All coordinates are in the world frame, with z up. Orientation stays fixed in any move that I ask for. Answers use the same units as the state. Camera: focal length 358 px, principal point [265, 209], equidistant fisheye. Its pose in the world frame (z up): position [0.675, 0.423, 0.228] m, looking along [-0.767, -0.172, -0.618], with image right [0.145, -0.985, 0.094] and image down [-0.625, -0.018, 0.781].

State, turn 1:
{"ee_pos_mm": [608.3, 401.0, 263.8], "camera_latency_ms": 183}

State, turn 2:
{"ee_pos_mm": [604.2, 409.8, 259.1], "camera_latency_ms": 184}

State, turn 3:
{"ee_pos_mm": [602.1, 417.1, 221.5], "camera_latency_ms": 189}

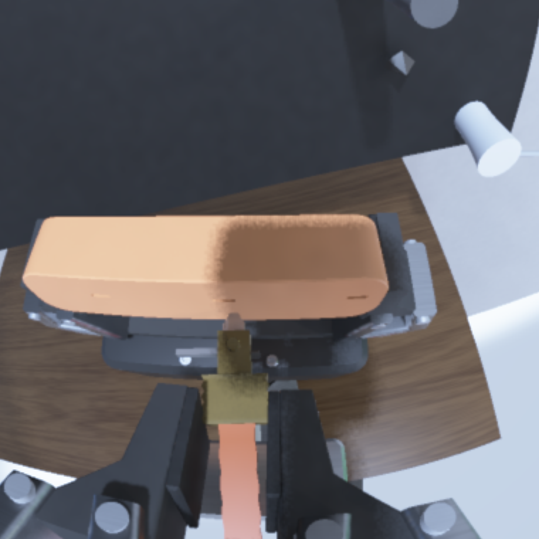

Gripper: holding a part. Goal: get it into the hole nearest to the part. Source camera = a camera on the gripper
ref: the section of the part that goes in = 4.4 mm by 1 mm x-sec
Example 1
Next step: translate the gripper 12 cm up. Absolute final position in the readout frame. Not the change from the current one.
[602.1, 417.1, 341.5]

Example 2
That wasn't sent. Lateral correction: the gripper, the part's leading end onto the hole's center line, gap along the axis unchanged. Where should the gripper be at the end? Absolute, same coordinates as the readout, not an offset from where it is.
[604.6, 419.4, 221.3]

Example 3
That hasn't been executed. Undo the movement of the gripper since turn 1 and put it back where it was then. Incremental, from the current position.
[6.2, -16.1, 42.3]
